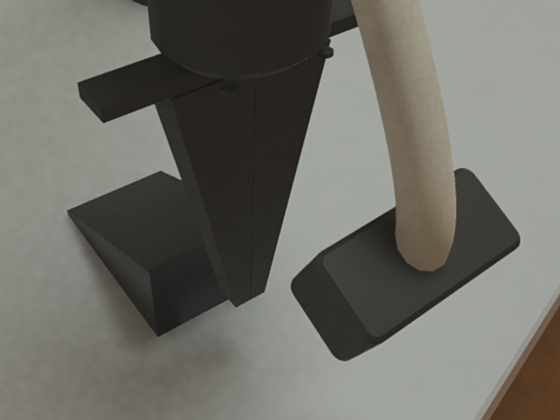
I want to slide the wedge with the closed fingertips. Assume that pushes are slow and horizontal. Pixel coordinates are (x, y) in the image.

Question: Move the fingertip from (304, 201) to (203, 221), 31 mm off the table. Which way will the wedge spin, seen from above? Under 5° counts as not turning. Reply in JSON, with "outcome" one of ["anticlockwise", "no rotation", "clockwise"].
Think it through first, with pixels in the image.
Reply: In the image, it goes mostly left.
The center of mass is at (171, 243). Projected to the push's height, it's at (169, 216).
The push's line passes below the center of mass.
Pushing left, below the center of mass, turns it clockwise.
Answer: {"outcome": "clockwise"}
